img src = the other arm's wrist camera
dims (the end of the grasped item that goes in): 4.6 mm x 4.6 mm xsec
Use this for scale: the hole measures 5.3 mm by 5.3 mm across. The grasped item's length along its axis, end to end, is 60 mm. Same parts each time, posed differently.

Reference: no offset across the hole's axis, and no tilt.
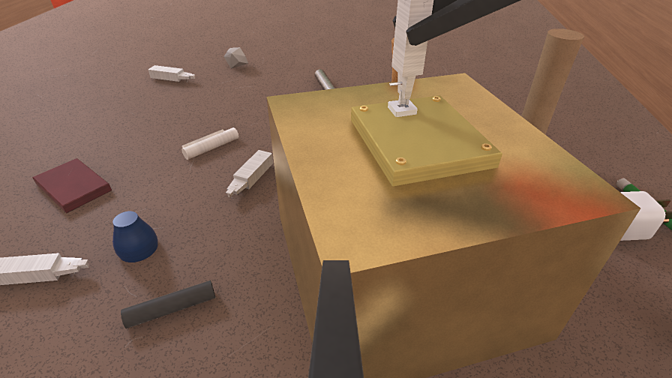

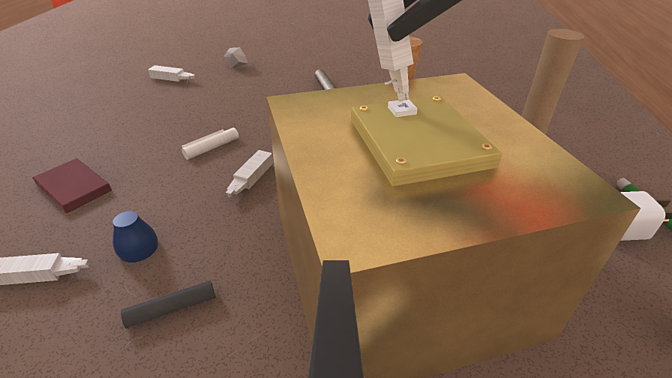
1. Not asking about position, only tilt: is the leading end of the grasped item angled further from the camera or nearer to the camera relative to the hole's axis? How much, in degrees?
nearer, 8°
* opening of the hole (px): (402, 105)
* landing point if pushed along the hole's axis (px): (402, 105)

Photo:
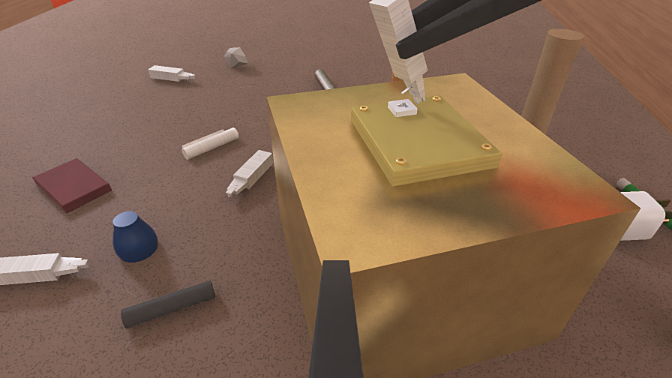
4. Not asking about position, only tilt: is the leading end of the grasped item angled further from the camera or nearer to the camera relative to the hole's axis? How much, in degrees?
further, 12°
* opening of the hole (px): (402, 105)
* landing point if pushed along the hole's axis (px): (419, 103)
